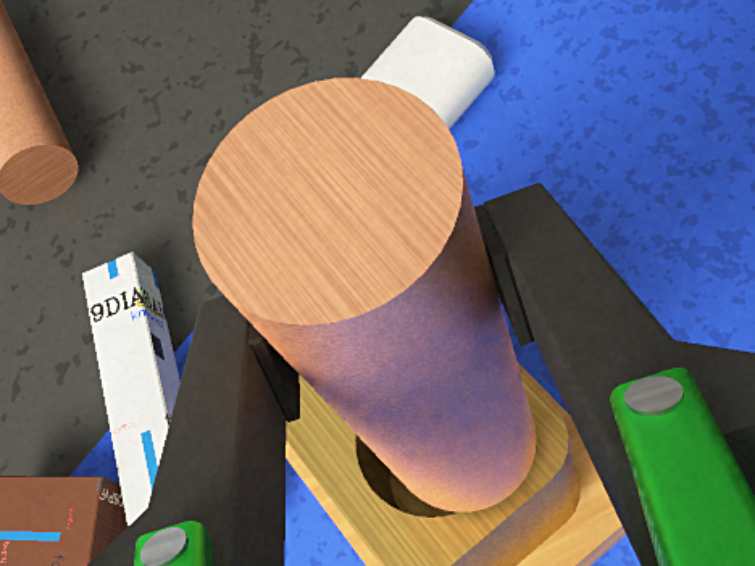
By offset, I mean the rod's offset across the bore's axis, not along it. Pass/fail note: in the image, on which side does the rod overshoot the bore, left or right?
Right

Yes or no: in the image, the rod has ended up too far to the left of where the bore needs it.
No

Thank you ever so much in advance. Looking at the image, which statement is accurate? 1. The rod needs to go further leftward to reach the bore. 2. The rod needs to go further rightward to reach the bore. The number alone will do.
1

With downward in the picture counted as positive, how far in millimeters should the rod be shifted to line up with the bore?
-1.3 mm

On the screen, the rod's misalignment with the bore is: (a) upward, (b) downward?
(b) downward
